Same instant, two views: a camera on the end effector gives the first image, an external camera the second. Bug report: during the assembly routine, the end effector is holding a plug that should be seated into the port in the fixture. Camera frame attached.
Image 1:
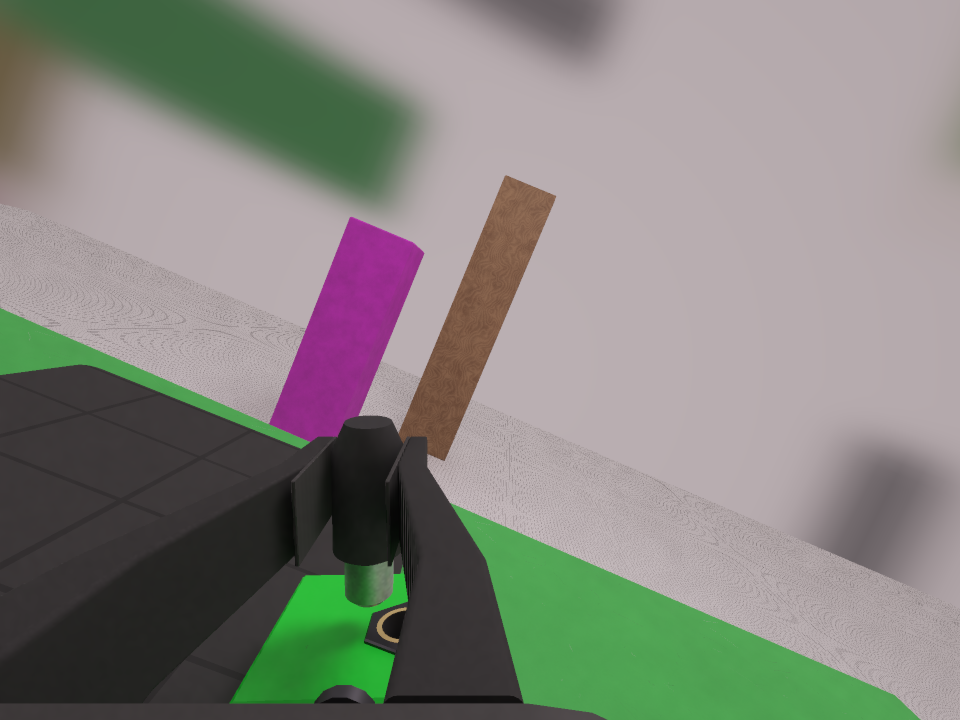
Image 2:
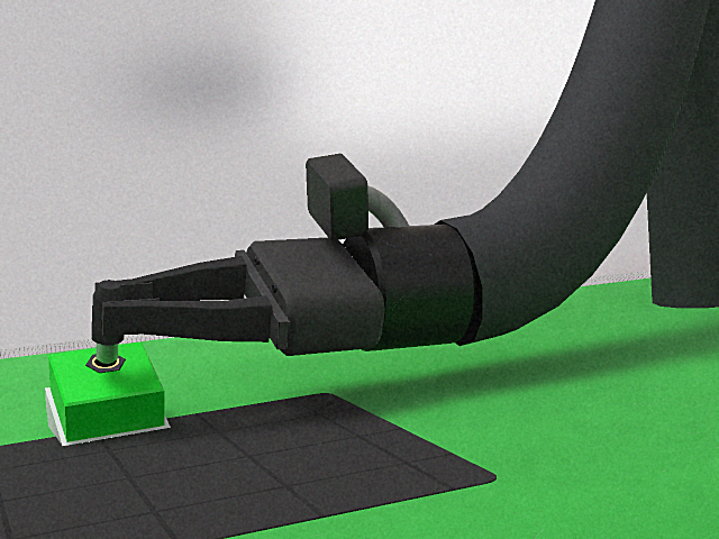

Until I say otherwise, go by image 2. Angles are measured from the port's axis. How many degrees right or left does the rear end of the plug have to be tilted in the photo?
3° left.

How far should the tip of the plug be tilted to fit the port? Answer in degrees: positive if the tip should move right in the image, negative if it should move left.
+3°

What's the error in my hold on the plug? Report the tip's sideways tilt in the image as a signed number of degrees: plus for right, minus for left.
-3°

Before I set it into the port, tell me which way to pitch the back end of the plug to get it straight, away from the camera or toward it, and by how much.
Toward the camera by 2°

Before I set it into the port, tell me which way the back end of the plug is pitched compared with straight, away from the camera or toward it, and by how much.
Away from the camera by 2°

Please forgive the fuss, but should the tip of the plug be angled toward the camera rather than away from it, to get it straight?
No

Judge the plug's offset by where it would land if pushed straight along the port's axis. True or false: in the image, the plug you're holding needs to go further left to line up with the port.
True

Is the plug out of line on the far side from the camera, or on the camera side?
On the camera side, 9.5 mm.
